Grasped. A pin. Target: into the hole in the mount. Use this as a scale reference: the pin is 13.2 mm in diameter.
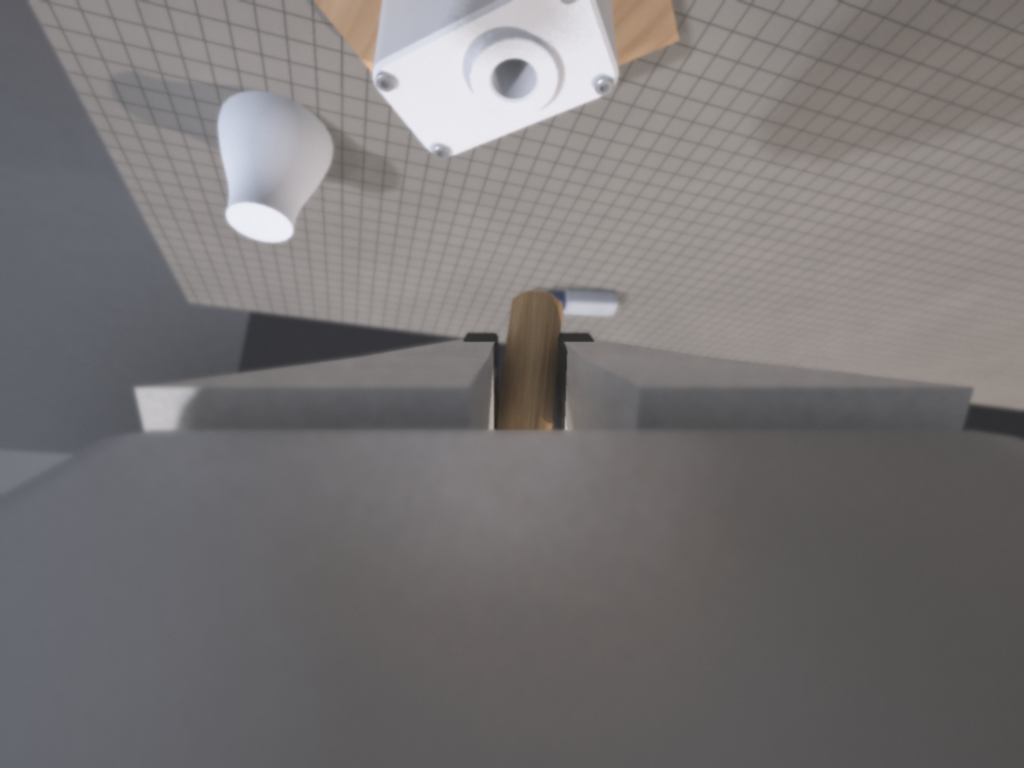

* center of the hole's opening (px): x=514, y=81
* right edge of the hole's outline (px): x=536, y=80
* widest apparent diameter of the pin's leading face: 36 px
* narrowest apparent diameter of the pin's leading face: 19 px
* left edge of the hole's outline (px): x=491, y=82
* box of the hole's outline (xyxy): [491, 60, 536, 100]
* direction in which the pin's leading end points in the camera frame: [0.11, -0.92, 0.38]
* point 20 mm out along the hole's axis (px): x=514, y=128
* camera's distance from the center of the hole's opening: 19.7 cm
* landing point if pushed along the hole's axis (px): x=533, y=66
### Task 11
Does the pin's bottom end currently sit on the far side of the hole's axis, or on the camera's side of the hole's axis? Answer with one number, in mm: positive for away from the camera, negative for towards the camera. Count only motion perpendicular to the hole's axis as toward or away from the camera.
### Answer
-5.0
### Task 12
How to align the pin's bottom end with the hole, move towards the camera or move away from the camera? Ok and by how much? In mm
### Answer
away, 5.0 mm
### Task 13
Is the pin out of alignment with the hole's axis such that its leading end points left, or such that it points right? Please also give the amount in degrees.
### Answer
right, 7°
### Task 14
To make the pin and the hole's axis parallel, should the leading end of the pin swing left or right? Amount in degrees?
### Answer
left, 7°
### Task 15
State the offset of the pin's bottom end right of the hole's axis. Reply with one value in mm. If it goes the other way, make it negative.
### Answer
6.0
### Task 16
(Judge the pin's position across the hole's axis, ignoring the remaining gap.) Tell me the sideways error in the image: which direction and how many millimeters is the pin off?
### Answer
Right, 6.0 mm
